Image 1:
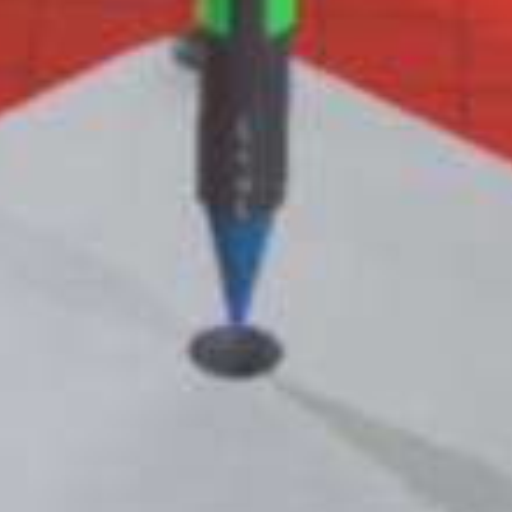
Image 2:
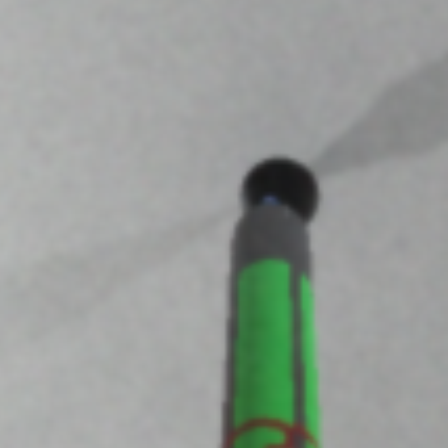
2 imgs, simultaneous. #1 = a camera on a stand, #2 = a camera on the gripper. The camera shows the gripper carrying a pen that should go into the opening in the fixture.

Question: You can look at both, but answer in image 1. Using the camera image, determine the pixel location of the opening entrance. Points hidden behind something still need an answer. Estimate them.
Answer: [235, 351]

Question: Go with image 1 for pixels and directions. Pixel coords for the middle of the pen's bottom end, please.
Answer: [237, 332]

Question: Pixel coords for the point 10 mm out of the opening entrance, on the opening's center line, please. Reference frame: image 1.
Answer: [239, 249]

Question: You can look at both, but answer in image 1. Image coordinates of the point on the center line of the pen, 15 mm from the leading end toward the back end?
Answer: [241, 177]

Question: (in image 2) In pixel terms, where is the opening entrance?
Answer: [279, 197]

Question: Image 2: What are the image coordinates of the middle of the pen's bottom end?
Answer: [270, 201]

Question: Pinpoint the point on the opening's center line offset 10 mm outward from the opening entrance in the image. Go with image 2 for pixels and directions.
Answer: [279, 228]

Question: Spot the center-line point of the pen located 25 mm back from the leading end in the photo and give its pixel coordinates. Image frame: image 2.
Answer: [270, 283]

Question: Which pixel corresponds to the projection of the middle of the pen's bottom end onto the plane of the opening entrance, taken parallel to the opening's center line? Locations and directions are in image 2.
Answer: [270, 194]

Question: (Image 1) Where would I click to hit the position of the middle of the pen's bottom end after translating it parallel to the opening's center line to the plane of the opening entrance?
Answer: [236, 358]

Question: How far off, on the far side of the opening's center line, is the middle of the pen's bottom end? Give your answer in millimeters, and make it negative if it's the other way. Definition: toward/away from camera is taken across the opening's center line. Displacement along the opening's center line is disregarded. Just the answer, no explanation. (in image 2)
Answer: -0.3

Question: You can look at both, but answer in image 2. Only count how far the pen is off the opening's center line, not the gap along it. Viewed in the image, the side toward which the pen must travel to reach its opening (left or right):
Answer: Right

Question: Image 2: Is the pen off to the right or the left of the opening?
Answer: It's off to the left.

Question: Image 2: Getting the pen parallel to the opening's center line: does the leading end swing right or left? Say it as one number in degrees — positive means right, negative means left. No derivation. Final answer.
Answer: 0.1
